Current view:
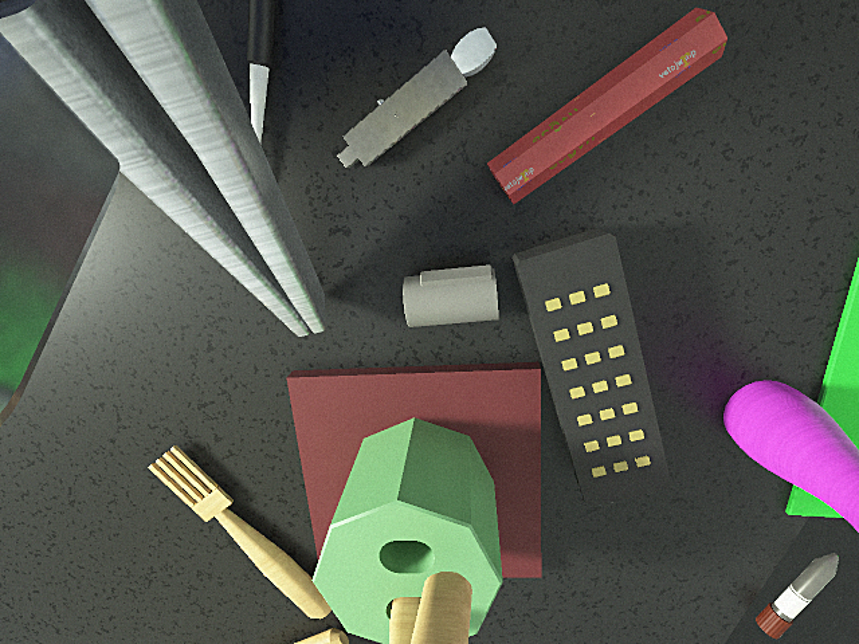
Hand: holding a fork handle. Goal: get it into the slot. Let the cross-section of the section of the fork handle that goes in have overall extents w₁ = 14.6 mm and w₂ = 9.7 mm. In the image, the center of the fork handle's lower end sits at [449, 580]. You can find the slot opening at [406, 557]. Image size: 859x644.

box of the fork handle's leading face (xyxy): [435, 571, 463, 589]
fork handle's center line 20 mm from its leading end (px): [441, 629]
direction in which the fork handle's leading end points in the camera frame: [0.14, -0.13, 0.98]
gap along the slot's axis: 8.6 mm
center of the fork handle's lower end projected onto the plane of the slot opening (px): [450, 558]
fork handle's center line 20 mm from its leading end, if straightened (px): [446, 641]

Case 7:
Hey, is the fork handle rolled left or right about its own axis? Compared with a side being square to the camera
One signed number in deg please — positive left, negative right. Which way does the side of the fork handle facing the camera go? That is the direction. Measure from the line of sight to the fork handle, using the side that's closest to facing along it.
10

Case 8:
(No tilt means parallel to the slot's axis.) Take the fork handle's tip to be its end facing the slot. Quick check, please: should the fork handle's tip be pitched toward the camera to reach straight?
Yes

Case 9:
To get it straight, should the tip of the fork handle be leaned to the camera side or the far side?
Lean it 10° to the camera side.

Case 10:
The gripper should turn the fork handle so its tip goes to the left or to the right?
So the tip goes to the left.

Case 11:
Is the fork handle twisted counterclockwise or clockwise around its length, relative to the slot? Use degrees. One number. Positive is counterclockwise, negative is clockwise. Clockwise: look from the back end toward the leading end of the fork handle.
-1
